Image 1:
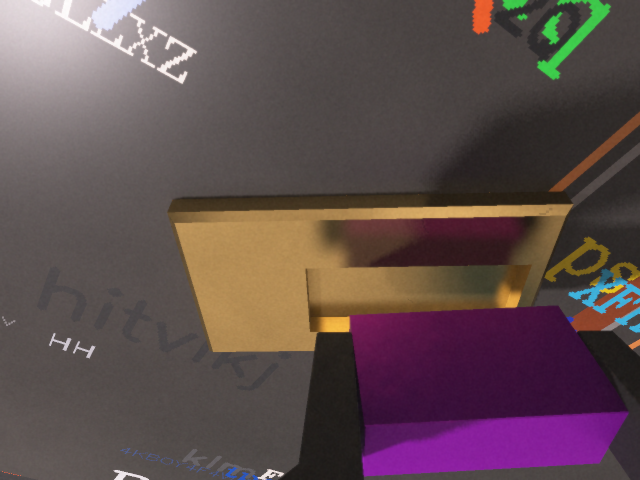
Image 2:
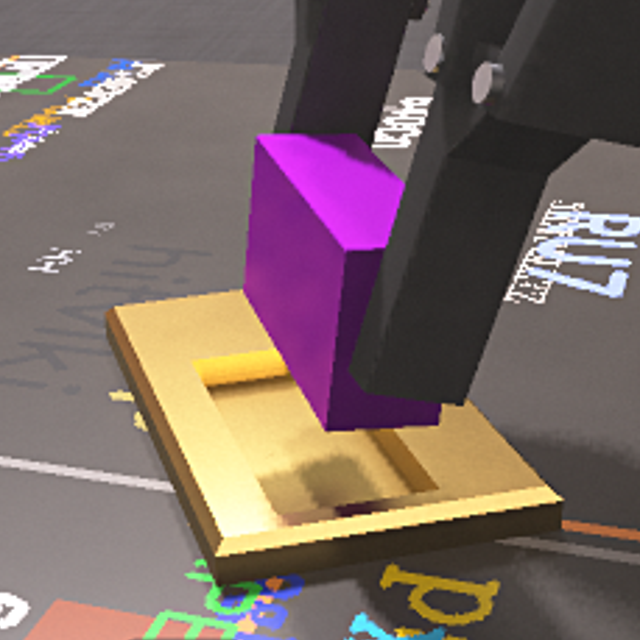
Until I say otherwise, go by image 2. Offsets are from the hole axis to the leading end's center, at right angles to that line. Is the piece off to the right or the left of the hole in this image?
The right
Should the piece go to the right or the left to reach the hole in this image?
The left
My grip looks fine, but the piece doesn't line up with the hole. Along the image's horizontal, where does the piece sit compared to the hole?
To the right of it.
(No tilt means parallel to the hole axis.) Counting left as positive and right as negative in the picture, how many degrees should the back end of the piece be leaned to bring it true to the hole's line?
6°
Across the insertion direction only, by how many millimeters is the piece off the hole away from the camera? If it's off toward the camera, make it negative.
-4.9 mm
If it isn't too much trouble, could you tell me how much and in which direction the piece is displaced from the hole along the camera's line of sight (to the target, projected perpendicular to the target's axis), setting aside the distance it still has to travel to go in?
4.9 mm toward the camera
